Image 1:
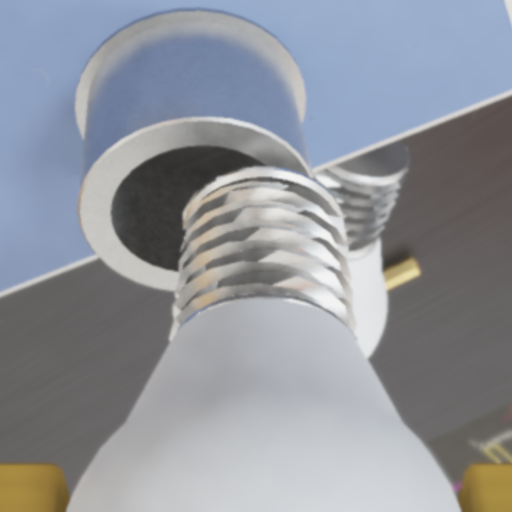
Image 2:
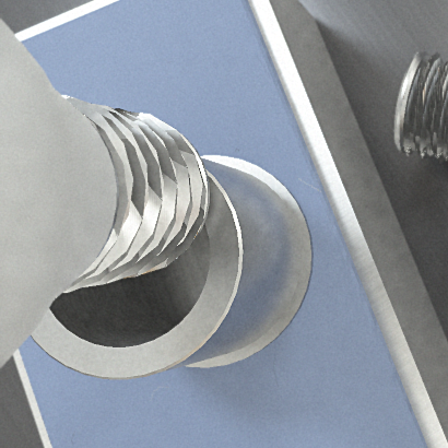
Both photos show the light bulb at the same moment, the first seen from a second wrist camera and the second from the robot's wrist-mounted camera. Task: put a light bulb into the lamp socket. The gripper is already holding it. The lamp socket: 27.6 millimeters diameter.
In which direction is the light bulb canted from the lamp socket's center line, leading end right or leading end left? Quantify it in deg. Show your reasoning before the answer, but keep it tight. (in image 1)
Leading end at [263, 222]
30 mm back along its center line: [263, 386]
If it were straight, that would be at [287, 382]
The difference has a component of 24.3 px left
At about 7.62 px/mm, that's 24.3 / 7.62 = 3.2 mm
Its tail end leans asin(3.2 / 30) = 6° that way, so its leading end points right
Final answer: right, 6°

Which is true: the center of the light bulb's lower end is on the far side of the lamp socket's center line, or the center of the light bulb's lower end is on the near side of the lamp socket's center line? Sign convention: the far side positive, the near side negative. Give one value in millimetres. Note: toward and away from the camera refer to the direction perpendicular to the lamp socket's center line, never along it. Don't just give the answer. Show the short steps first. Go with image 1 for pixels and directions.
Image 1: leading end at [263, 222], lamp socket at [199, 213]
Image 2: leading end at [132, 193], lamp socket at [123, 258]
Let g be the gap along the axis, d the offset away from image 1's camera, and s the offset to the right in image 1
s ≈ 9.9 mm
In image 1 it looks 2.2 mm out along the axis: 0.69 g + 0.72 d - 0.04 s = 2.2
In image 2 it looks -0.5 mm out along the axis: 0.52 g - 0.85 d + 0.06 s = -0.5
Solving: g = 1.5 mm, d = 2.2 mm
Final answer: 2.2

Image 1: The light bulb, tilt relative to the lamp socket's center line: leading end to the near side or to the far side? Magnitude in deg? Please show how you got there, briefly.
Leading end at [263, 222]
30 mm back along its center line: [263, 386]
If it were straight, that would be at [287, 382]
The difference has a component of 2.6 px to the far side
At about 4.57 px/mm, that's 2.6 / 4.57 = 0.6 mm
Its tail end leans asin(0.6 / 30) = 1° that way, so its leading end points to the near side
Final answer: near side, 1°
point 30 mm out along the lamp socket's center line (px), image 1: [210, 372]
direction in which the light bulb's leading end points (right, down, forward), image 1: [0.00, -0.63, 0.77]
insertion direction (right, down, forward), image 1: [-0.11, -0.61, 0.79]
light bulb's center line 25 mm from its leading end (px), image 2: [13, 193]
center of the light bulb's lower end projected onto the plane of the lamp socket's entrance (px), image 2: [137, 194]
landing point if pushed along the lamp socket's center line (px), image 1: [262, 215]

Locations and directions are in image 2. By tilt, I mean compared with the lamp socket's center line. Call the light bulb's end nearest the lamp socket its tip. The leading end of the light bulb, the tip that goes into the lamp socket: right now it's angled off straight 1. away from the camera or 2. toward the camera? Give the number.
1

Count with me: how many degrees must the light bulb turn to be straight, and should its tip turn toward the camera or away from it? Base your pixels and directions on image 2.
2 degrees, toward the camera.
